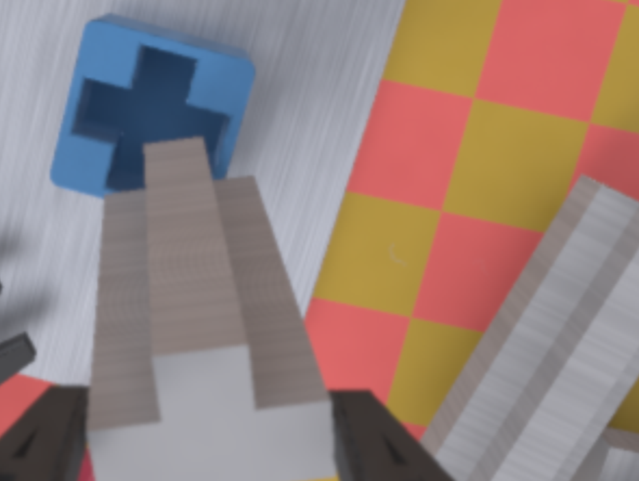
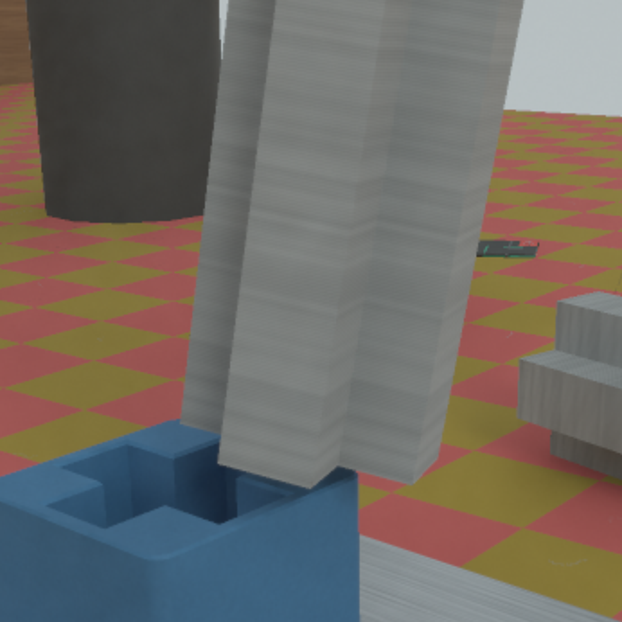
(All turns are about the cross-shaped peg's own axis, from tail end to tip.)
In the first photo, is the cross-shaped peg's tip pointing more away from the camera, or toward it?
away
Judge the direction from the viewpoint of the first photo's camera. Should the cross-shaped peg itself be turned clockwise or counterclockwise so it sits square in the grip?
clockwise
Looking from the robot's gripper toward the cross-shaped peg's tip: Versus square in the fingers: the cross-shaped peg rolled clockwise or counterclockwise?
counterclockwise
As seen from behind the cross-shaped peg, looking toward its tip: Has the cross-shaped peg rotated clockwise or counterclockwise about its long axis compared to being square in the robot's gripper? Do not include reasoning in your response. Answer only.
counterclockwise
